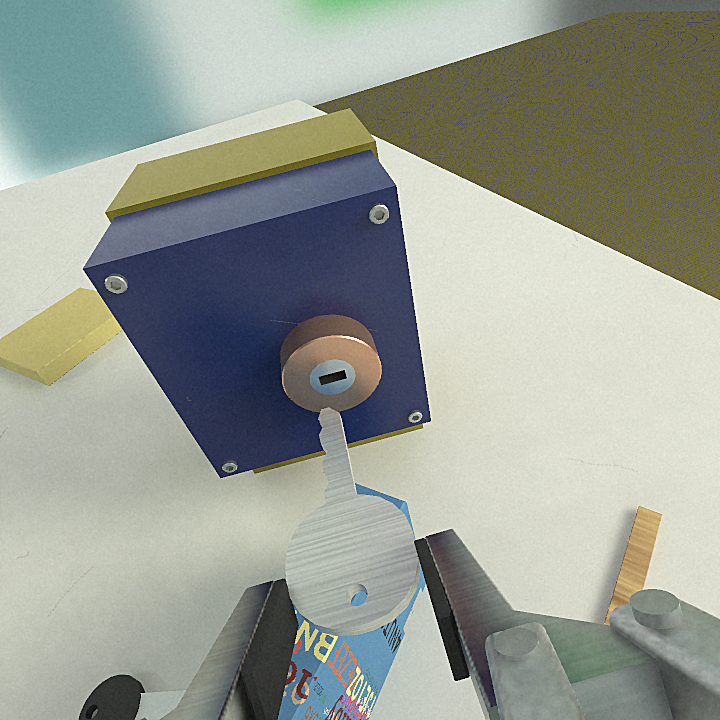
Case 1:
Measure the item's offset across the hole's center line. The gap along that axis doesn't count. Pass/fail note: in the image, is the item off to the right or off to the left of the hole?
Off to the left

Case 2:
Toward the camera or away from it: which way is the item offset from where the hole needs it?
Away

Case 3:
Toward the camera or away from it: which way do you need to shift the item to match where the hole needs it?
Toward

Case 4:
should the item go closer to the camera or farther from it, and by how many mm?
closer to the camera, 3 mm
